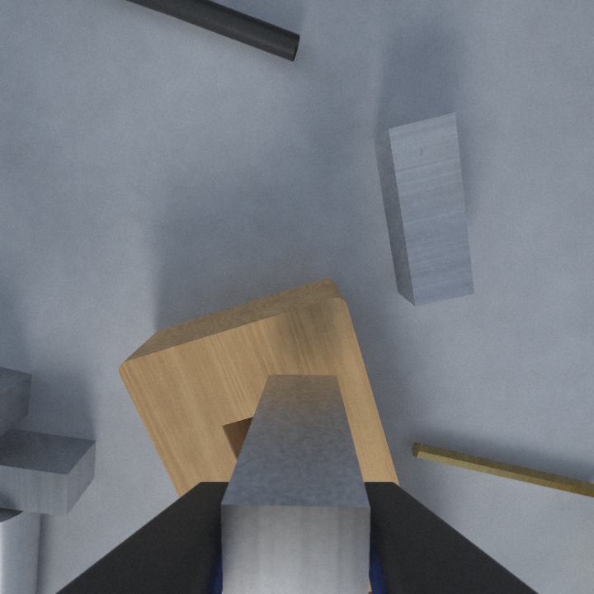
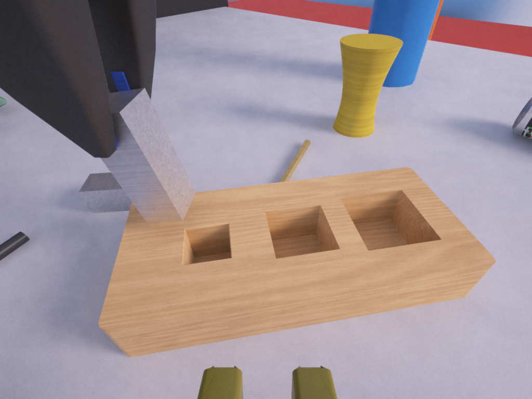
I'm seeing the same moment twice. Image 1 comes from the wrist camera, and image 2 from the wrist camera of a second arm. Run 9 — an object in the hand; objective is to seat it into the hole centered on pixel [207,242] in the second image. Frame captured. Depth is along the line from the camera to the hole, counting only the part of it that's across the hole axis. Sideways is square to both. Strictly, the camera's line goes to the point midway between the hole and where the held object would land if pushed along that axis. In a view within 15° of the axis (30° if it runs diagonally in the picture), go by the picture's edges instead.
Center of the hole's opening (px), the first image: (265, 444)
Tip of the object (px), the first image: (302, 407)
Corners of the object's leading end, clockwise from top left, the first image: (269, 374), (336, 375), (335, 440), (269, 438)
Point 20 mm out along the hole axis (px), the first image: (259, 495)
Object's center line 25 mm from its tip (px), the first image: (300, 457)
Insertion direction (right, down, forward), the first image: [-0.01, -0.25, 0.97]
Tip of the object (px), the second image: (172, 206)
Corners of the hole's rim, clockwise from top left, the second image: (185, 228), (228, 223), (231, 257), (182, 264)
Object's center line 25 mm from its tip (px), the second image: (147, 164)
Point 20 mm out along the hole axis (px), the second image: (199, 211)
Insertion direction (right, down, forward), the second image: [0.02, 0.74, 0.67]
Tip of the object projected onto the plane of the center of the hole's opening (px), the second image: (176, 220)
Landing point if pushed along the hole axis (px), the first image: (301, 389)

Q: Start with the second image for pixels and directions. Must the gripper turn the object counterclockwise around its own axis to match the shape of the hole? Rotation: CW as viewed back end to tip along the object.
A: Yes

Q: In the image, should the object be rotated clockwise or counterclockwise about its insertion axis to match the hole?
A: counterclockwise

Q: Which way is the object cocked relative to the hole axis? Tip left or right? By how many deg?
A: 9.4° right

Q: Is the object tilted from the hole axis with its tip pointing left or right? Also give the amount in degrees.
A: 9.4° right

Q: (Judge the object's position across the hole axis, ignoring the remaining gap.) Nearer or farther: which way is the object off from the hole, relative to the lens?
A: Farther

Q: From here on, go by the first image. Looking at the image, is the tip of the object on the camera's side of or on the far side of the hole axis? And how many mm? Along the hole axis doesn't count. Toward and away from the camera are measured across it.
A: 19.6 mm to the camera's side
